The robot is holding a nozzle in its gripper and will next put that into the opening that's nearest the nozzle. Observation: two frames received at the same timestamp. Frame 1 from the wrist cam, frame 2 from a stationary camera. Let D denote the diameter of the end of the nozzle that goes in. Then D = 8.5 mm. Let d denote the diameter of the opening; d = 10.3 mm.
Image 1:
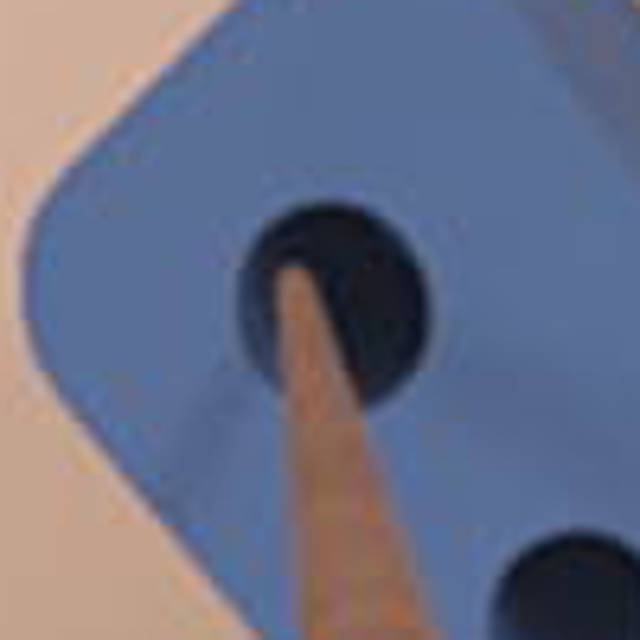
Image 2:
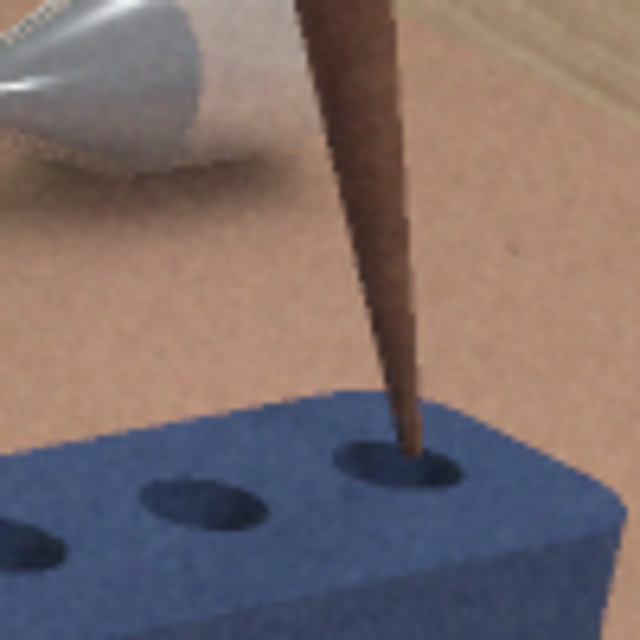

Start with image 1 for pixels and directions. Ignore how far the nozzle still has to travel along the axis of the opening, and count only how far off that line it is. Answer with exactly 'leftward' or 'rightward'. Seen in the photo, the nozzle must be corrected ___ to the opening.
rightward

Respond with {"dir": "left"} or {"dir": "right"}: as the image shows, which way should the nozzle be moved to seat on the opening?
{"dir": "right"}

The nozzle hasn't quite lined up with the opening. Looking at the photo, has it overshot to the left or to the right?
It has overshot to the left.

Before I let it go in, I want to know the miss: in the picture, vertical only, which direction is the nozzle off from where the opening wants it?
Up

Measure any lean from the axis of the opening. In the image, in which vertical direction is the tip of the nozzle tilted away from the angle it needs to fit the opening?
Up

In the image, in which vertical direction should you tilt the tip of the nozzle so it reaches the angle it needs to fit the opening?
Down

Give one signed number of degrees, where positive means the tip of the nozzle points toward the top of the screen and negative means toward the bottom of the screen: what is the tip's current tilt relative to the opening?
17.2

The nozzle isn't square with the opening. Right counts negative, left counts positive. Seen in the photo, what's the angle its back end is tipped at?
-12.9°
